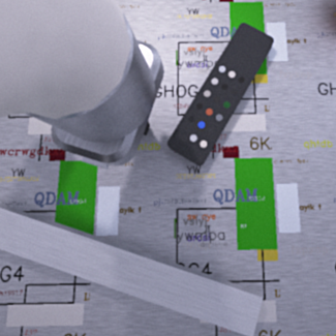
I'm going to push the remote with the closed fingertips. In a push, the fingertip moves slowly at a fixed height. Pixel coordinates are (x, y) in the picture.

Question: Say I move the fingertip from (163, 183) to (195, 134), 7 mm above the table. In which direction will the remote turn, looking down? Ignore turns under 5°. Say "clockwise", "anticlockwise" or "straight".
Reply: straight
